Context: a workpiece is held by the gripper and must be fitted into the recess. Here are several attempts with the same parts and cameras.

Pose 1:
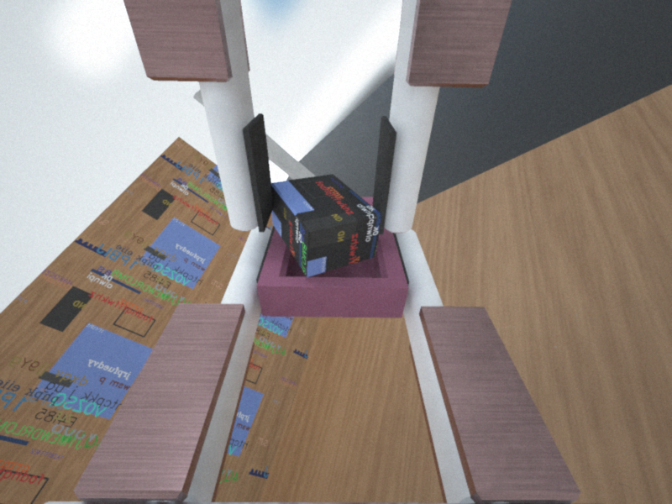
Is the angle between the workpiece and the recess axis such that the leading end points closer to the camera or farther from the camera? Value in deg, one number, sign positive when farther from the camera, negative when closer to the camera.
+1

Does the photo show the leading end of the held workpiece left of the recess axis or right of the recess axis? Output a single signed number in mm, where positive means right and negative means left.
-5.8

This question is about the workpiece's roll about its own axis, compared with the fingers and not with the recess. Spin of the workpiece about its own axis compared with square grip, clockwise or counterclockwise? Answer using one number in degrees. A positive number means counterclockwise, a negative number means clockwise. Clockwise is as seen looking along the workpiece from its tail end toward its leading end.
+28

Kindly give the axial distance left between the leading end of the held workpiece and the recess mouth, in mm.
1.9 mm

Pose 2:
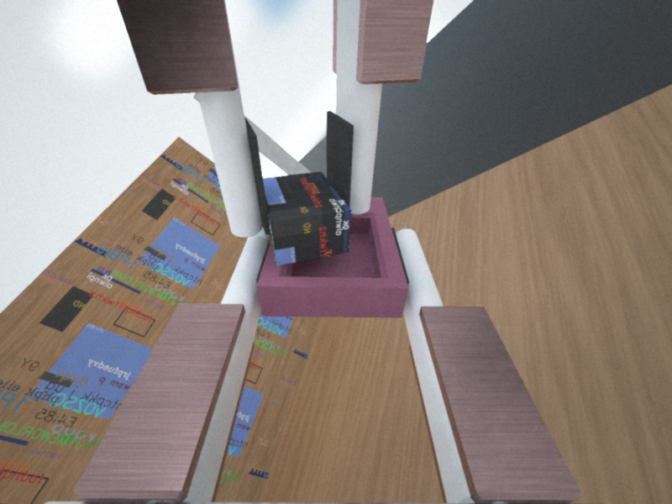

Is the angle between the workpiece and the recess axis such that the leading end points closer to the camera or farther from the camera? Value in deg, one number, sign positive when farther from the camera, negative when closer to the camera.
0

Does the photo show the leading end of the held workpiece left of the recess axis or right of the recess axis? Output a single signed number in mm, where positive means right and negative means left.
-13.6

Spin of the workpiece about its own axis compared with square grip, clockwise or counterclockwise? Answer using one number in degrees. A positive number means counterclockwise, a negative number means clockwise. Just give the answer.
-3

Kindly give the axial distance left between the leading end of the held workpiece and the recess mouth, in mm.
0.8 mm

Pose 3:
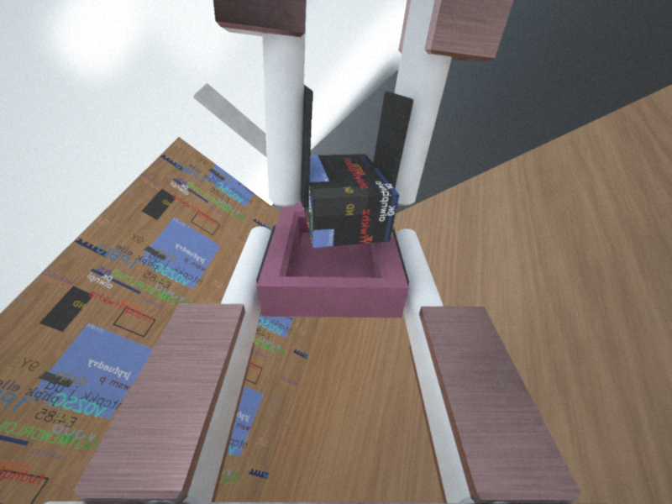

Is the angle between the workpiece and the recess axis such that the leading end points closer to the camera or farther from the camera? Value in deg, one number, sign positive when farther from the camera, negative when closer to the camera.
+1

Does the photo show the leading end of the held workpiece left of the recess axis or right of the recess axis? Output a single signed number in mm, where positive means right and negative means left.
+2.8

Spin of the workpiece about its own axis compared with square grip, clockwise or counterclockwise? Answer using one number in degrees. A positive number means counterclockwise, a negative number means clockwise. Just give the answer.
0

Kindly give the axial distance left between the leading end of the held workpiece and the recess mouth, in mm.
10.4 mm

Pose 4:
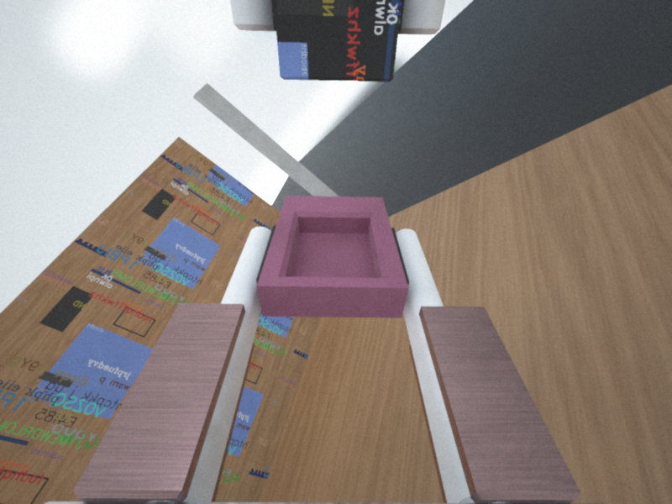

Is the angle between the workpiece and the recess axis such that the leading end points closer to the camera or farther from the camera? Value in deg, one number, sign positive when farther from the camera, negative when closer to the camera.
0

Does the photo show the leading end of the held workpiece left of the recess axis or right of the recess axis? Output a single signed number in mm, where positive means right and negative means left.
0.0

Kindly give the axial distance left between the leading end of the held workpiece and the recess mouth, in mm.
62.8 mm

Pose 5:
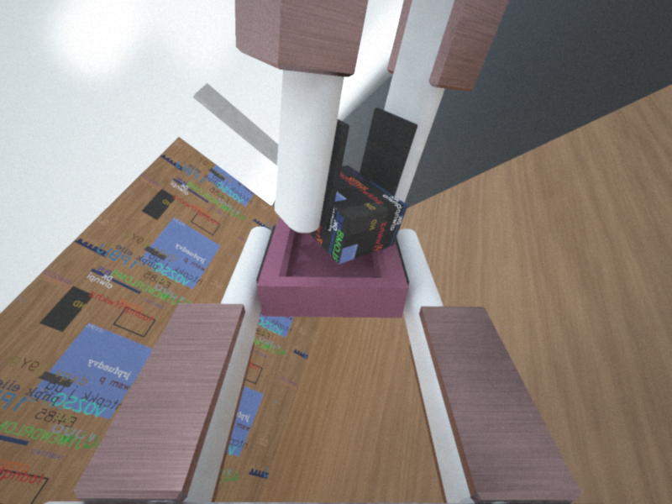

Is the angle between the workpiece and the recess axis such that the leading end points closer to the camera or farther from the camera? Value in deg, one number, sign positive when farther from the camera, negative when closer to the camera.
+1

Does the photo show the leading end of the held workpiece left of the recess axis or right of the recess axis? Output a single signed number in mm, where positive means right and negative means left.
+2.4

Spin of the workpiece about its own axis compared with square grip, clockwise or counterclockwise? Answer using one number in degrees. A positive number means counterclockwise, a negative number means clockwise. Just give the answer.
0

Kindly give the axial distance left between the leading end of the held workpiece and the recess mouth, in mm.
3.7 mm

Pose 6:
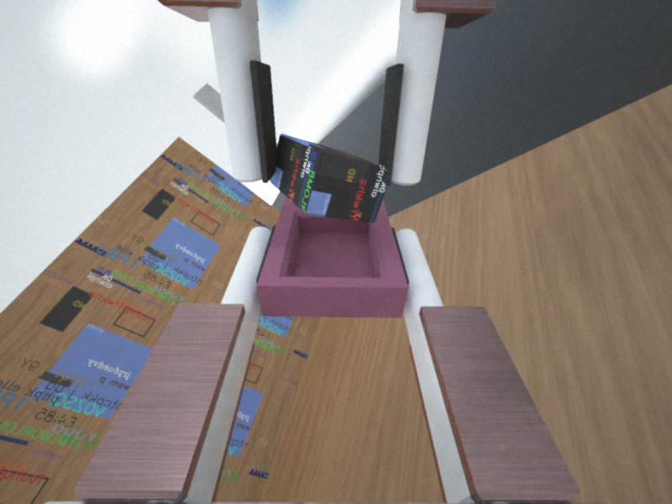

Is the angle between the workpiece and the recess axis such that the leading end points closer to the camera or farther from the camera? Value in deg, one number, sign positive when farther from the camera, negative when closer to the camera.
-15

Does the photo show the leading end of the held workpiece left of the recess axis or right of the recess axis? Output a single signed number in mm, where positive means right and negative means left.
-6.3

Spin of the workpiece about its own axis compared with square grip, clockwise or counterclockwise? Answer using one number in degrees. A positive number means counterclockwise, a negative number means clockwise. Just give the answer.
+30

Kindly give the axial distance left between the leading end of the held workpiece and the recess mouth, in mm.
18.4 mm

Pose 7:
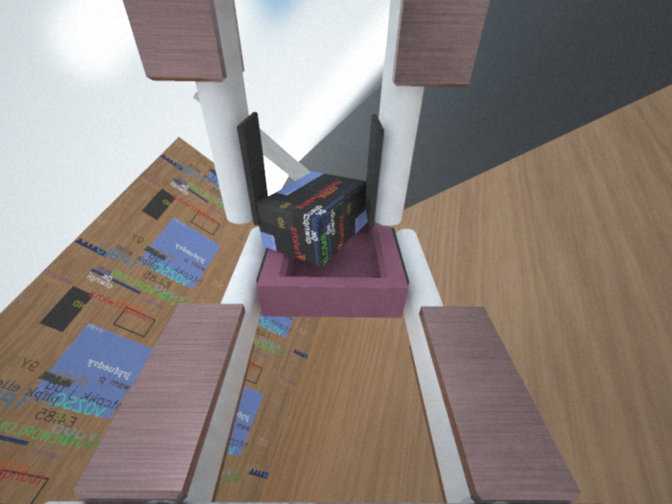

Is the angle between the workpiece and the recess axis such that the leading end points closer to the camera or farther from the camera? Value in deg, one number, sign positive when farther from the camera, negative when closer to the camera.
-2

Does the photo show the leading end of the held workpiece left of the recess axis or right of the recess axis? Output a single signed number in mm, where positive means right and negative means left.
-6.9

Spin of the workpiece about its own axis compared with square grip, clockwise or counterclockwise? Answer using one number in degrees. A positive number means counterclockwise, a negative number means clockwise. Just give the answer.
-31

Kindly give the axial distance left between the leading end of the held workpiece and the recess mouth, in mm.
1.3 mm

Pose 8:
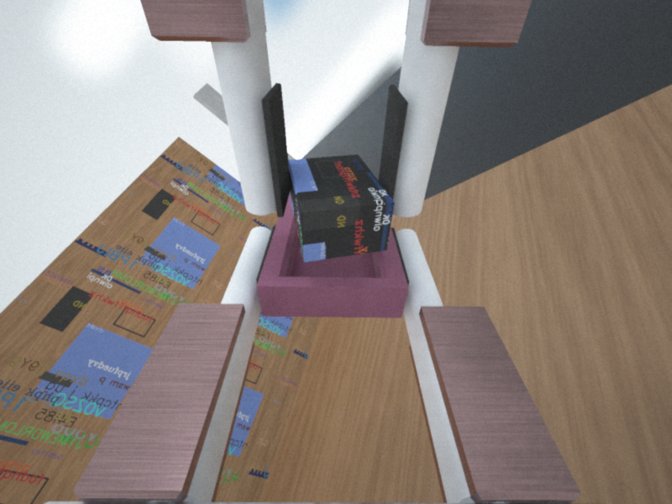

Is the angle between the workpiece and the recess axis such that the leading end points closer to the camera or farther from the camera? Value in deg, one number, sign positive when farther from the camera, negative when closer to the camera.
+3

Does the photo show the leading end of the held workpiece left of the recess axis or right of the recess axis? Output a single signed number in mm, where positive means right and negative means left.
-0.1

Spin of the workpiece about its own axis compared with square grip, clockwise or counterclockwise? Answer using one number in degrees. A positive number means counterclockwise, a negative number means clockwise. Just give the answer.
+13

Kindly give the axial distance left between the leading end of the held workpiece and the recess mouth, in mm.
11.9 mm
